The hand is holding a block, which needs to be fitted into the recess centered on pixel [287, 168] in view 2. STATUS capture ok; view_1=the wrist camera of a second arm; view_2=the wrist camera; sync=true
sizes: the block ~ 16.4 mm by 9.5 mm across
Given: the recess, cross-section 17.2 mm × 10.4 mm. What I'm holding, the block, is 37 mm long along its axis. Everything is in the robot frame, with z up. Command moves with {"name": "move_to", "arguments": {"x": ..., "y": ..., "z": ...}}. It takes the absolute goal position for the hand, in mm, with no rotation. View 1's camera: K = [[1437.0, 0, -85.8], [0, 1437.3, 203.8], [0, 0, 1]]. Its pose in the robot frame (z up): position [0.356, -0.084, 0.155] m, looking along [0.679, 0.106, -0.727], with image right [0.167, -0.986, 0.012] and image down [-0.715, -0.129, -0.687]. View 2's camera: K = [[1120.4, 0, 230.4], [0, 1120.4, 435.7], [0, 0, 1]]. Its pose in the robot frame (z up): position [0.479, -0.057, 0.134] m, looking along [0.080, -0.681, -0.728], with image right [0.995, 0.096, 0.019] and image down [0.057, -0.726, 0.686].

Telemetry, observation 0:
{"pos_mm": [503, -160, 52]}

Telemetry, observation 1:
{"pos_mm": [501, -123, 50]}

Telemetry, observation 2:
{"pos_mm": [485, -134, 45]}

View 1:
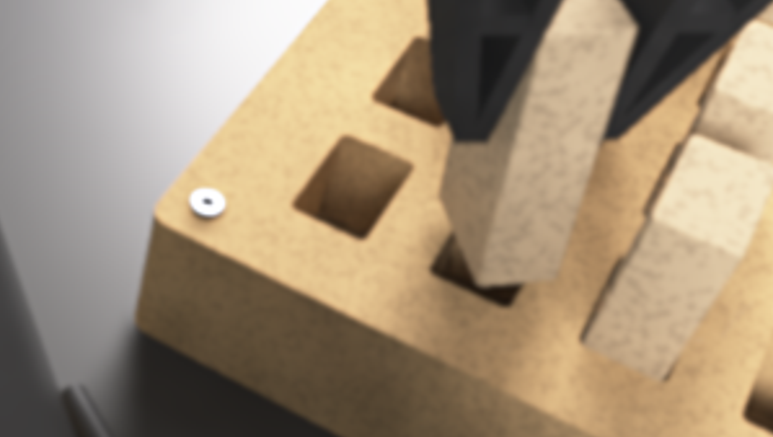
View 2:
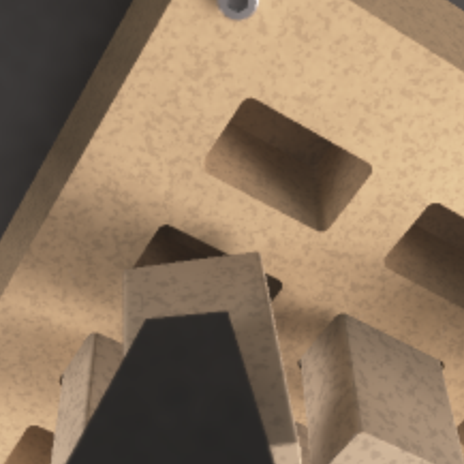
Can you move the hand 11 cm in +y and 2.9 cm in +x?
{"name": "move_to", "arguments": {"x": 514, "y": -24, "z": 45}}
